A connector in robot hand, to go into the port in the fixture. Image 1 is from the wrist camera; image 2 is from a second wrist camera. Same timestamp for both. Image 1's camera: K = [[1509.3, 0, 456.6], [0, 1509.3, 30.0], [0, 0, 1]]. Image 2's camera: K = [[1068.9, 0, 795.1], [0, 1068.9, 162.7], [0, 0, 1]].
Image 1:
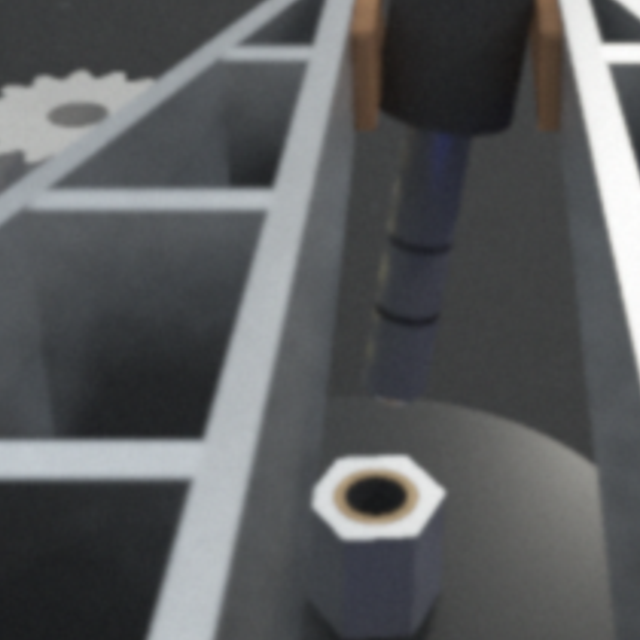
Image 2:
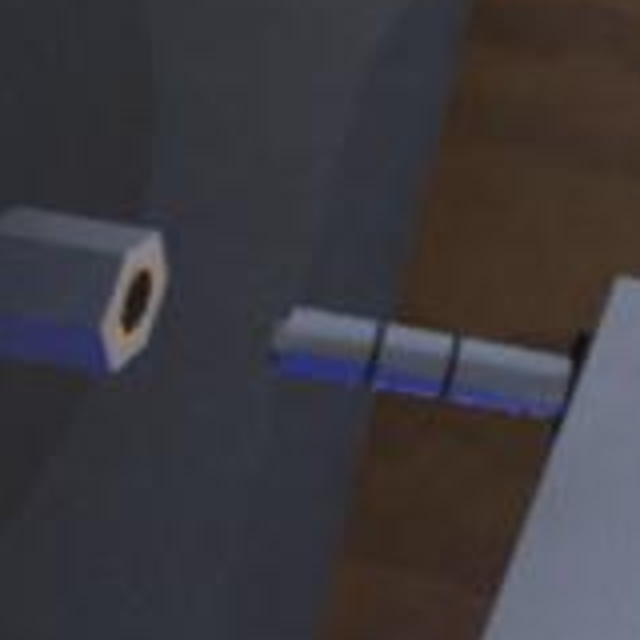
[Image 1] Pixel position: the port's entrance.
(376, 496)

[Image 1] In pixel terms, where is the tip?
(392, 392)

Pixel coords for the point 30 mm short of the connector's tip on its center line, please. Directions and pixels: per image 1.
(443, 109)

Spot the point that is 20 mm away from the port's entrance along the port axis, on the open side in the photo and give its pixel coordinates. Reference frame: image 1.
(379, 328)

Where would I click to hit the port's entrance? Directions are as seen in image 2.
(136, 300)

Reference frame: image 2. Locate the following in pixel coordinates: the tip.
(275, 336)

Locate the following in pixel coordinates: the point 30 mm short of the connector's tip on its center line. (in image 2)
(569, 388)

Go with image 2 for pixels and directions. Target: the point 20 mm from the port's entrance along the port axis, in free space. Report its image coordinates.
(350, 335)

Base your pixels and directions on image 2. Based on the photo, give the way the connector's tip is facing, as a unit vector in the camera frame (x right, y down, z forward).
[-0.91, -0.25, -0.34]

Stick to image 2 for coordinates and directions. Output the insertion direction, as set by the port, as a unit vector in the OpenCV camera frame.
[-0.96, -0.20, -0.19]

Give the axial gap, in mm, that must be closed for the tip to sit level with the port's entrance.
13 mm

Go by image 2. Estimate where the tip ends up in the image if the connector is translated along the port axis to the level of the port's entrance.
(135, 313)

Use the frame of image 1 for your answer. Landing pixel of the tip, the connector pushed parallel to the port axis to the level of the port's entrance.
(389, 498)

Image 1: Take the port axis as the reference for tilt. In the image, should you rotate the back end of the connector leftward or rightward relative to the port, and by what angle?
Leftward, 8°

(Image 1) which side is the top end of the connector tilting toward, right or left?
right

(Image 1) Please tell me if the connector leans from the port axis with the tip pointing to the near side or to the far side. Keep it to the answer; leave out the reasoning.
Near side

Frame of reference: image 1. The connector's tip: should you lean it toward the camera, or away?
away

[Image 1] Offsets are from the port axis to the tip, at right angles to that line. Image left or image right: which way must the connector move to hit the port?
Image left

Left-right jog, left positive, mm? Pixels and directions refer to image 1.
1 mm
